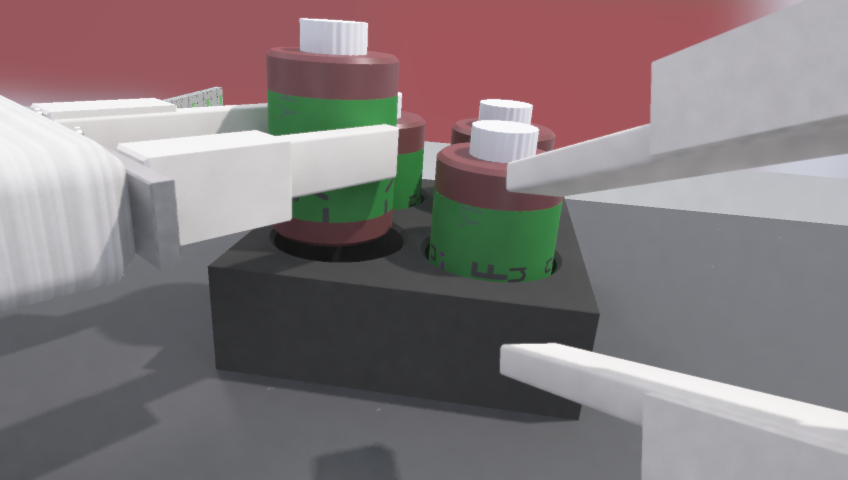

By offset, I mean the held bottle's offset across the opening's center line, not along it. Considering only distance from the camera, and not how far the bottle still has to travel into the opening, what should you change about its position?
Move it closer to the camera
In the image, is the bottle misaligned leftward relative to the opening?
Yes
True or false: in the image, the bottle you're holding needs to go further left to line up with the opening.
False
